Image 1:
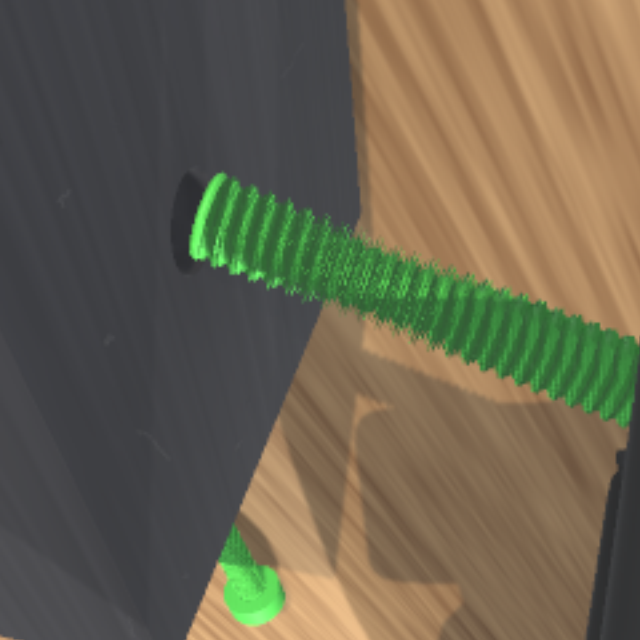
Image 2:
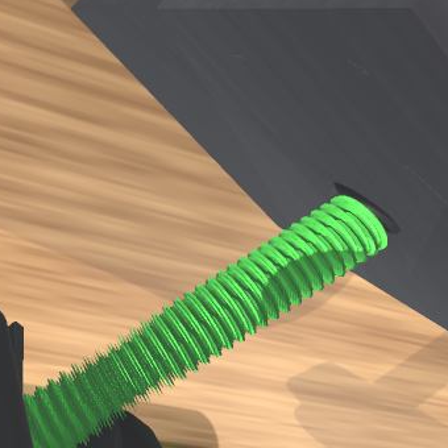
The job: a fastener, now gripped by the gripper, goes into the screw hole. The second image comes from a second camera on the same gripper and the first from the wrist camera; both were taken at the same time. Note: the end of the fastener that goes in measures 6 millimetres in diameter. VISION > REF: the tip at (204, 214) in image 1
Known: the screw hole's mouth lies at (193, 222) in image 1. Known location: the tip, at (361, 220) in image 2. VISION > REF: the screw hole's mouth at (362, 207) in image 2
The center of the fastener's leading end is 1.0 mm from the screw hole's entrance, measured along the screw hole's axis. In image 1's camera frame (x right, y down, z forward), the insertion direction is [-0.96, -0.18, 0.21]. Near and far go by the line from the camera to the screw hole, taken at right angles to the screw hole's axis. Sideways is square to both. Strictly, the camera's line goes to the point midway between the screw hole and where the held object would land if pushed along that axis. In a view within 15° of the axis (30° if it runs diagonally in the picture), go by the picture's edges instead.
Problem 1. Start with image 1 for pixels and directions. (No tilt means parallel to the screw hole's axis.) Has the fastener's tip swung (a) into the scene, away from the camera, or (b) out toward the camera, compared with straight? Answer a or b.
b
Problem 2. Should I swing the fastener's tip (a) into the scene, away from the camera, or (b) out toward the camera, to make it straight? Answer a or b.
a
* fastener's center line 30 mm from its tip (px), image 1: (626, 381)
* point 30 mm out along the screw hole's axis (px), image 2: (156, 441)
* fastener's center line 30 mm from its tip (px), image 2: (100, 389)
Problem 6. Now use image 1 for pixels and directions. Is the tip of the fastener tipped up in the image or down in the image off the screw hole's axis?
up
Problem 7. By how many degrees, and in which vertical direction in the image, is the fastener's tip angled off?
13.8° up
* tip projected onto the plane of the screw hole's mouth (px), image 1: (190, 212)
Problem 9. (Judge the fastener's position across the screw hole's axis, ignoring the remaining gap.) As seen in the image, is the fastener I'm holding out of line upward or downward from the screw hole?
upward
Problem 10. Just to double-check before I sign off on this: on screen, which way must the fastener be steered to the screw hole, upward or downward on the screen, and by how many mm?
Downward, 0.6 mm
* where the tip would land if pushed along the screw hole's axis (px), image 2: (368, 213)
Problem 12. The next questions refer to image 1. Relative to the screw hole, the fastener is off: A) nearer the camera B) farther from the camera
A
